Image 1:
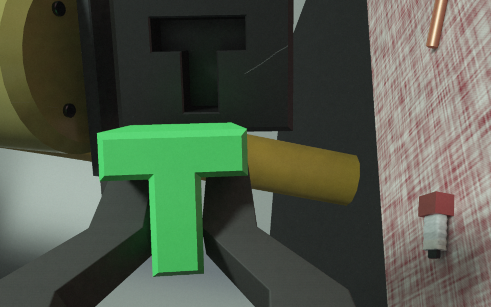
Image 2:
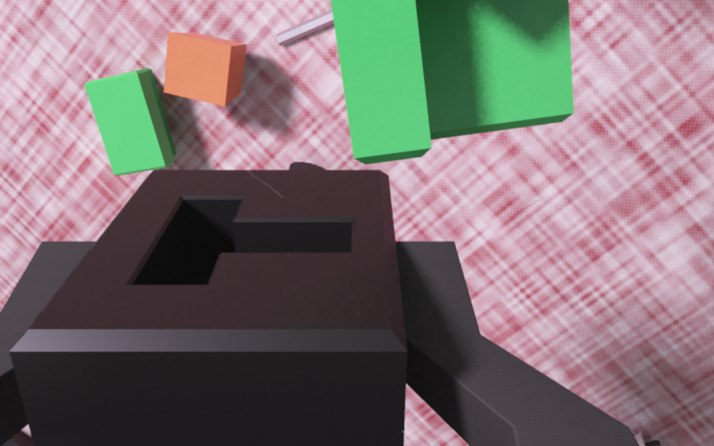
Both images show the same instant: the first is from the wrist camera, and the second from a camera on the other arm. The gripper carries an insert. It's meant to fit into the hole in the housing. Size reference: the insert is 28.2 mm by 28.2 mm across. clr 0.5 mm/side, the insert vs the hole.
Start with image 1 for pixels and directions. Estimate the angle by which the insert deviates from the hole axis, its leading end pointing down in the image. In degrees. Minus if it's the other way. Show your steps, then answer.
Leading end at (183, 172)
30 mm back along its center line: (179, 191)
If it were straight, that would be at (162, 209)
The difference has a component of 18.0 px up in the image
At about 4.25 px/mm, that's 18.0 / 4.25 = 4.2 mm
Its rear end leans asin(4.2 / 30) = 8° that way, so its leading end points down in the image
=> 8

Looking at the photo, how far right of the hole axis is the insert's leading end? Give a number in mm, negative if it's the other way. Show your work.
Leading end at (183, 172), hole at (199, 65)
Gap along the axis ≈ 17.6 mm
Pushed straight in, it lands at (191, 157)
Its miss has a component of 9.8 px left
Scale that way ≈ 3.14 px/mm
Offset = 9.8 / 3.14 = 3.1 mm
=> -3.1

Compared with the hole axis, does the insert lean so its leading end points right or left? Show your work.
Leading end at (183, 172)
30 mm back along its center line: (179, 191)
If it were straight, that would be at (162, 209)
The difference has a component of 16.5 px right
At about 4.46 px/mm, that's 16.5 / 4.46 = 3.7 mm
Its rear end leans asin(3.7 / 30) = 7° that way, so its leading end points left
=> left

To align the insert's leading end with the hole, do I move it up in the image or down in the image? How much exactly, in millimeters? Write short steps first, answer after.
Leading end at (183, 172), hole at (199, 65)
Gap along the axis ≈ 17.6 mm
Pushed straight in, it lands at (191, 157)
Its miss has a component of 91.9 px down in the image
Scale that way ≈ 3.12 px/mm
Offset = 91.9 / 3.12 = 29.5 mm
=> 29.5 mm up
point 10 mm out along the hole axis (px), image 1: (195, 67)
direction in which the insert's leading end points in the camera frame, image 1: [-0.11, -0.08, 0.99]
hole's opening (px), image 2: (255, 234)
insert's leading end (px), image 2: (459, 130)
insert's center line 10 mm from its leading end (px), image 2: (452, 55)
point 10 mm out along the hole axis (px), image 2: (251, 172)
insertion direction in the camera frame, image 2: [0.00, 0.91, 0.42]
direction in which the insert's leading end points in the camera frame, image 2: [0.14, 0.95, 0.29]
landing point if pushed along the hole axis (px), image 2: (452, 245)
